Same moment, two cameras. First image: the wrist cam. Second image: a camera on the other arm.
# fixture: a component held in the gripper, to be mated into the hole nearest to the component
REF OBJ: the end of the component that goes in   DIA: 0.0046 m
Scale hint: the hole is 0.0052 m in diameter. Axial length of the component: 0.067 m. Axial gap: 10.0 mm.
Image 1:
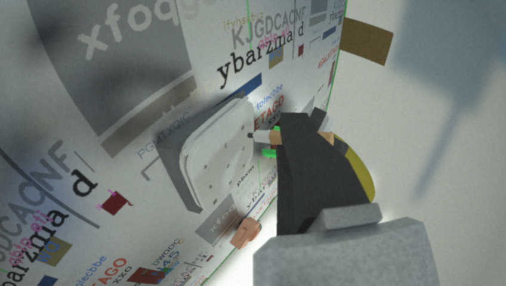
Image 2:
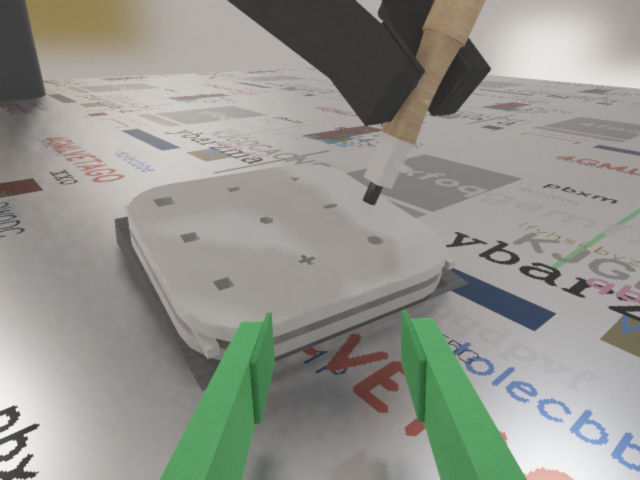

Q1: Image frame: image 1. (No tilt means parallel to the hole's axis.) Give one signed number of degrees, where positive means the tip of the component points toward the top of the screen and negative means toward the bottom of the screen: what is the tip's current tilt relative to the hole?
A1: -14
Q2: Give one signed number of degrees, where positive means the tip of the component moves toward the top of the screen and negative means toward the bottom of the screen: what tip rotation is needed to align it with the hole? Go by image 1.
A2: 14
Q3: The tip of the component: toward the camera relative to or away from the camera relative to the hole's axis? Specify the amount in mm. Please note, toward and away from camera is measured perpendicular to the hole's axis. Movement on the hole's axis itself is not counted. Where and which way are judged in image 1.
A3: Toward, 5.6 mm
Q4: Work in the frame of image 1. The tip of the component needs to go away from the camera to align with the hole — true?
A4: Yes
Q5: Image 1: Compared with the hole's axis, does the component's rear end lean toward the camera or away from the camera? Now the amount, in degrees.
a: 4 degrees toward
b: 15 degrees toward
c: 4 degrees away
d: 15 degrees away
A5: b
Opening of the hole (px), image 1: (242, 127)
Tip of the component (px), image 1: (248, 135)
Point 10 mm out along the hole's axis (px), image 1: (253, 131)
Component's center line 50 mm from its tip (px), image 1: (307, 140)
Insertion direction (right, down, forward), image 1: [-0.87, -0.36, 0.35]
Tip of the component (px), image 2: (368, 202)
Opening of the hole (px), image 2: (375, 240)
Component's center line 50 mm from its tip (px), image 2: (440, 44)
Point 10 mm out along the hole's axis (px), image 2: (380, 212)
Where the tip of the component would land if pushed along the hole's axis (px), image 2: (364, 229)
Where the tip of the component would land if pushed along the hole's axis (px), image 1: (238, 131)
